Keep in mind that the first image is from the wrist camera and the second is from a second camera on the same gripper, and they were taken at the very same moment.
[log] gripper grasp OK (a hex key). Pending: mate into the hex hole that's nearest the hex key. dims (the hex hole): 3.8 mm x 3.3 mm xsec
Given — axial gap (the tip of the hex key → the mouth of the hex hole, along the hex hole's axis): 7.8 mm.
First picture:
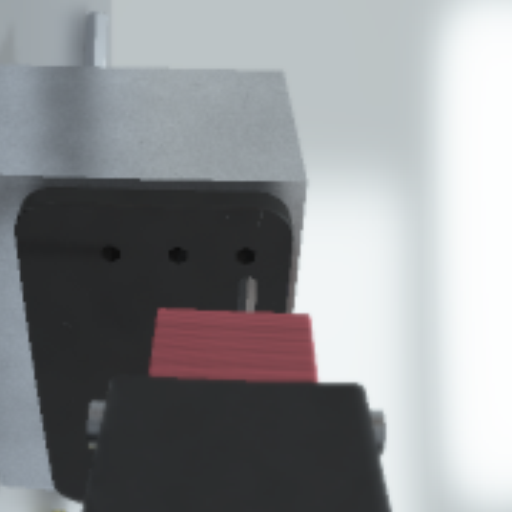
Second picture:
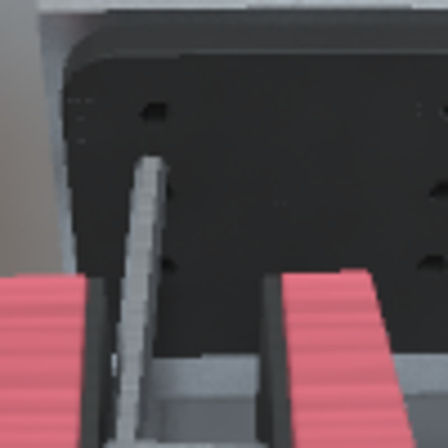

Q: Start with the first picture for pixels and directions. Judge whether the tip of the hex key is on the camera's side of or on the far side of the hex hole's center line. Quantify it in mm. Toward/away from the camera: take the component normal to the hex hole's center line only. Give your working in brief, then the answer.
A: The first picture: tip at [248, 283], hex hole at [245, 256]
The second picture: tip at [151, 163], hex hole at [157, 114]
Let g be the gap along the axis, d the offset away from the first picture's camera, and s the offset to the right in the first picture
s ≈ 0.0 mm
In the first picture it looks 4.4 mm out along the axis: 0.62 g + 0.79 d = 4.4
In the second picture it looks -0.5 mm across the axis (right is positive): 0.99 d - 0.14 s = -0.5
Solving: g = 7.7 mm, d = -0.5 mm
Answer: 0.5 mm to the camera's side

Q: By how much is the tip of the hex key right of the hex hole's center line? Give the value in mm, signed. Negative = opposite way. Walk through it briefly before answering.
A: Tip at [248, 283], hex hole at [245, 256]
Gap along the axis ≈ 7.8 mm
Pushed straight in, it lands at [245, 254]
Its miss has a component of 0.3 px right
Scale that way ≈ 5.92 px/mm
Offset = 0.3 / 5.92 = 0.1 mm
Answer: 0.1

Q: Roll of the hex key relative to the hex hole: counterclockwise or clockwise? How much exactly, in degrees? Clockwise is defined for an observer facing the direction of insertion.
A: Hard to tell from this view: probably between 23° clockwise and 13° counterclockwise. A closer look or another angle would help.
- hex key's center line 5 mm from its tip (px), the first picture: [246, 302]
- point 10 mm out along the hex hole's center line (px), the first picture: [248, 294]
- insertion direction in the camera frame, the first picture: [-0.04, -0.42, 0.91]
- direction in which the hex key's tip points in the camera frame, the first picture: [0.06, -0.36, 0.93]
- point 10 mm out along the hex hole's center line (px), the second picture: [156, 178]
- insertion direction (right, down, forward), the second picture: [0.01, -0.72, 0.69]
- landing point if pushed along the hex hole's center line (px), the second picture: [152, 115]

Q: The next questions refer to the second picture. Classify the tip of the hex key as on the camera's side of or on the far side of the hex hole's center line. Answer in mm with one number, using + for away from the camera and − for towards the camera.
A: 0.0

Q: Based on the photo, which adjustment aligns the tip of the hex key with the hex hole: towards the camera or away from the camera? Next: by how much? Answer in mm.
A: 0.0 mm
